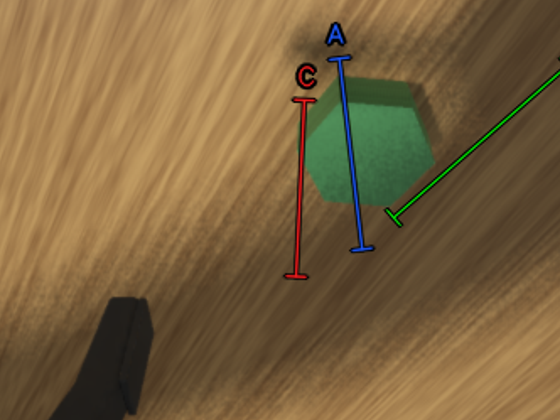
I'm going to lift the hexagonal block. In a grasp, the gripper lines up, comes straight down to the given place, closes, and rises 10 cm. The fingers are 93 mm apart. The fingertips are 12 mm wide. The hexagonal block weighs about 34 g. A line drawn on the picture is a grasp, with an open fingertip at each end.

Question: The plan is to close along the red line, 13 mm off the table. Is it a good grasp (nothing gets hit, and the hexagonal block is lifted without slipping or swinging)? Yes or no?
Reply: No
